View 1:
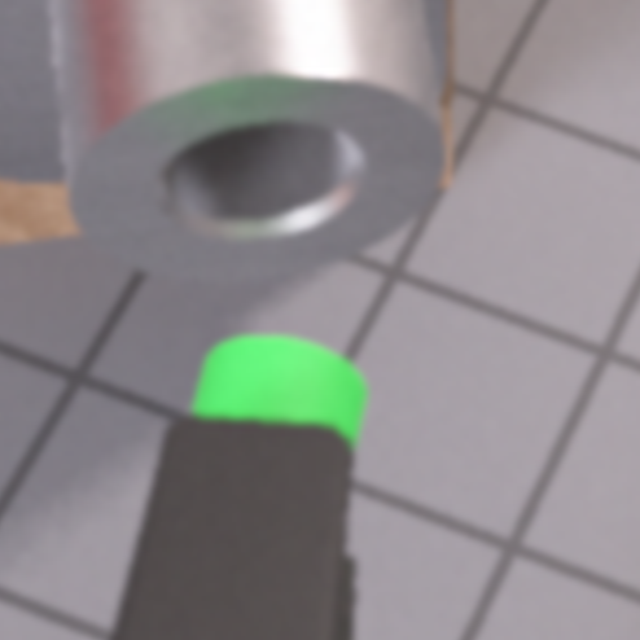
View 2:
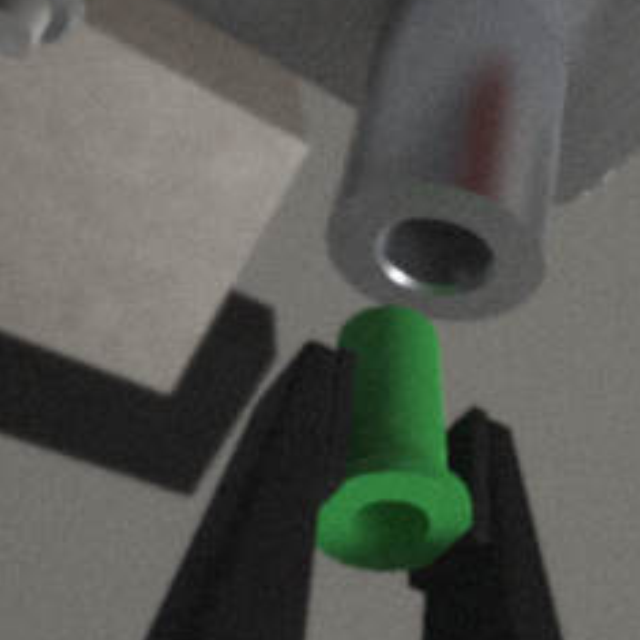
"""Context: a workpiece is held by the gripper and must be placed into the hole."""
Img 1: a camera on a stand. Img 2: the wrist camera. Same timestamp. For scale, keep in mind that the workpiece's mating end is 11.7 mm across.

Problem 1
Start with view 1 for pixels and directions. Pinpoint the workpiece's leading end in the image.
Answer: (286, 381)
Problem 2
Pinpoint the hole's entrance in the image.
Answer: (260, 181)
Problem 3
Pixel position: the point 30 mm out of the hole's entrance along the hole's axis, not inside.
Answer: (308, 550)
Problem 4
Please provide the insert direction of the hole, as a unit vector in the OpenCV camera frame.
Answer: [-0.21, -0.77, 0.60]
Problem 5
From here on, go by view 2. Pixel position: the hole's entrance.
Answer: (435, 258)
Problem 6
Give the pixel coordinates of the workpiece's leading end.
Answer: (388, 344)
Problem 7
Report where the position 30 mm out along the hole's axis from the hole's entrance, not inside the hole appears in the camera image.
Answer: (394, 473)
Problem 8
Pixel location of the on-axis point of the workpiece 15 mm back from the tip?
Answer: (389, 440)
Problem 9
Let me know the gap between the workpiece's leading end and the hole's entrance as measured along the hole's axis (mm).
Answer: 14.7
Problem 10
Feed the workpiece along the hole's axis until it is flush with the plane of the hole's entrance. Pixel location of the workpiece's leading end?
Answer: (408, 245)
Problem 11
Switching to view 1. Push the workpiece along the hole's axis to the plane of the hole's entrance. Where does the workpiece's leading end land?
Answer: (263, 208)
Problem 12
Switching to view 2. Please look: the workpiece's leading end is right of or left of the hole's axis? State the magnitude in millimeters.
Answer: 3.5 mm left
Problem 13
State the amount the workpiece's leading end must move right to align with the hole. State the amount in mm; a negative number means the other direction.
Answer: 3.5
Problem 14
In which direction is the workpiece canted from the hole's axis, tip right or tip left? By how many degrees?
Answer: 8 degrees left
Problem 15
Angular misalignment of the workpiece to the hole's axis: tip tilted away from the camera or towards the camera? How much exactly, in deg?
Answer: 16 degrees away
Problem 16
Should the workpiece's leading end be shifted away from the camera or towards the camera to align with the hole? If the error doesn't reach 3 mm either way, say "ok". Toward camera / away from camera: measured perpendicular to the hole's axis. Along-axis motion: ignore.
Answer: ok
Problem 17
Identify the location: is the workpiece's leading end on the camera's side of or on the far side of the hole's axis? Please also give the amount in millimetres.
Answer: 1.4 mm to the camera's side
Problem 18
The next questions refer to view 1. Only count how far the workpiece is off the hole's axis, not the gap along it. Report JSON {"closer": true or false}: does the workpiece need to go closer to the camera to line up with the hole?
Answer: {"closer": true}
